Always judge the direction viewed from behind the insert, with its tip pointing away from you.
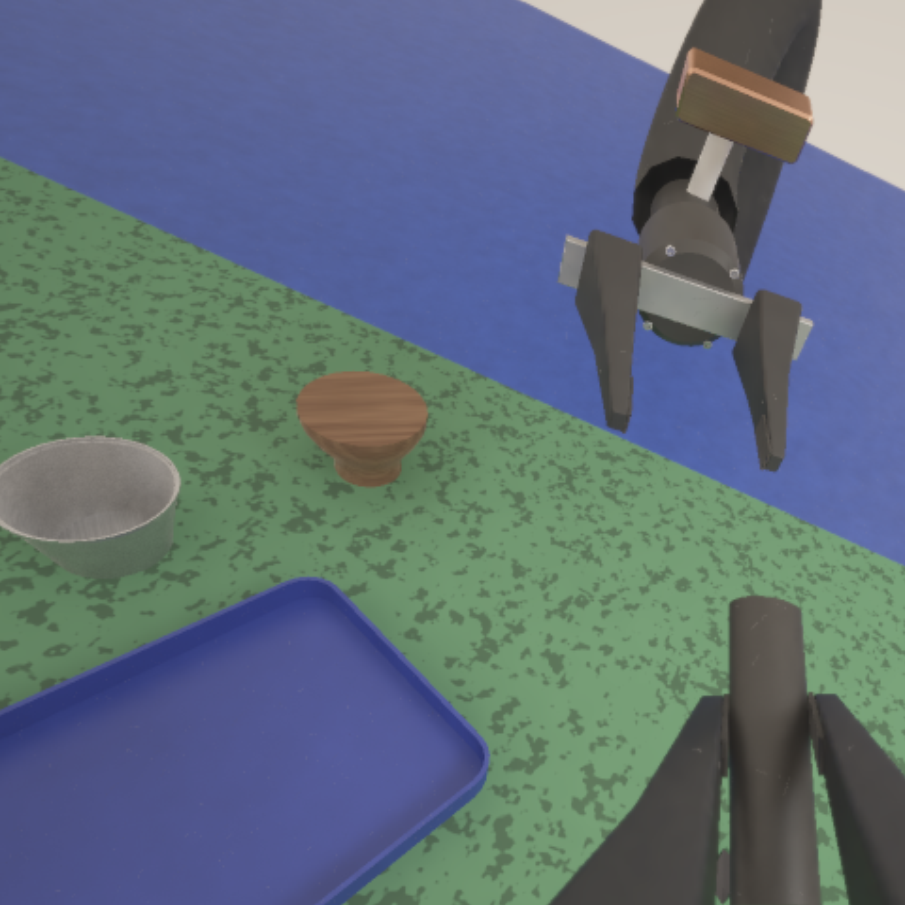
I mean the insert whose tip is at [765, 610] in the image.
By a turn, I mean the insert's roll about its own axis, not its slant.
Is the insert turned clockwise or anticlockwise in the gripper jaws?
Clockwise
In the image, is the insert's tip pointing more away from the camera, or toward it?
Away
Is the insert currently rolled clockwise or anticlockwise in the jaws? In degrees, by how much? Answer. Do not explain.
27° clockwise
